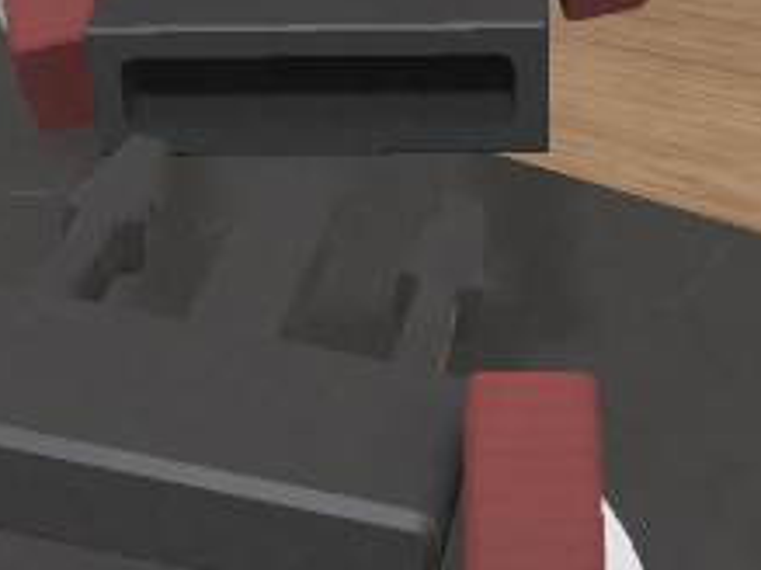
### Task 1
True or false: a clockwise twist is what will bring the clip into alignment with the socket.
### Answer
False

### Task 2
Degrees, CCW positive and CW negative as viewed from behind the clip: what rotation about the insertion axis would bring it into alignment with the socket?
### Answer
10°

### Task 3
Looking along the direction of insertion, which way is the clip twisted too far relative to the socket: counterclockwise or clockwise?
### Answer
clockwise

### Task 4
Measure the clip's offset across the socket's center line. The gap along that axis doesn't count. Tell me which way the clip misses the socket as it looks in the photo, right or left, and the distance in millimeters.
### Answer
Right, 1.1 millimeters

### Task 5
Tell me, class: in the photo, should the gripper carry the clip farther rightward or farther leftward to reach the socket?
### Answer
It should carry it farther leftward.

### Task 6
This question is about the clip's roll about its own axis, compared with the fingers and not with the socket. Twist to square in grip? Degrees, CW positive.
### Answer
-8°

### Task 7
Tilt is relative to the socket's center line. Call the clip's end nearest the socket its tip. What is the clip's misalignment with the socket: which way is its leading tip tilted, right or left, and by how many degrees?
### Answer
Right, 6 degrees

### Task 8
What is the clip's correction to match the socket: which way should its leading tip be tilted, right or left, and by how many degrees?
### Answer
Left, 6 degrees

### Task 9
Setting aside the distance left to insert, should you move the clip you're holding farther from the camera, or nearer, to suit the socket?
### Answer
Nearer
